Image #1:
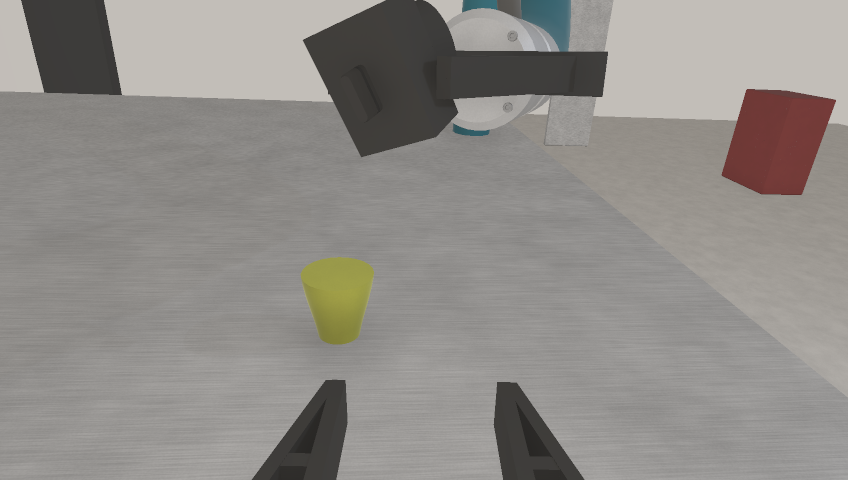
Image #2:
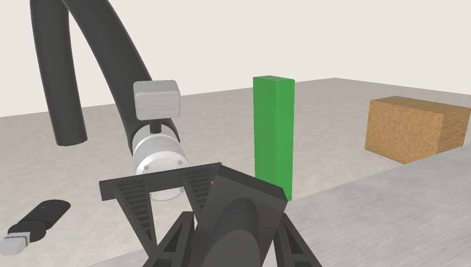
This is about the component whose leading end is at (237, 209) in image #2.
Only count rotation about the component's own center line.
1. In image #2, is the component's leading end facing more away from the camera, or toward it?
away
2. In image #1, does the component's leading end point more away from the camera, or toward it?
toward
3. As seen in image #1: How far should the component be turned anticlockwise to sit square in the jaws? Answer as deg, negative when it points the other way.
-19
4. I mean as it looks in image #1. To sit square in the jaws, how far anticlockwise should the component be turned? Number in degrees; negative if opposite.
-19
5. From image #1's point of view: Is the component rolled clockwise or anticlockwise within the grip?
anticlockwise
